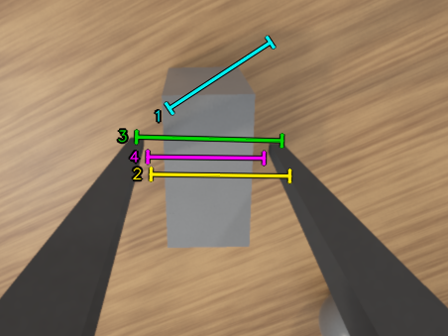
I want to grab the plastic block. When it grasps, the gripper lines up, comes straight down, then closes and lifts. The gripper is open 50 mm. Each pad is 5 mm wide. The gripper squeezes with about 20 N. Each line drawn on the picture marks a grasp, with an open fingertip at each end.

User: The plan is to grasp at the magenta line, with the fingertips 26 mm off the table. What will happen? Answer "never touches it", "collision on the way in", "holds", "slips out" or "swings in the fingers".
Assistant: holds
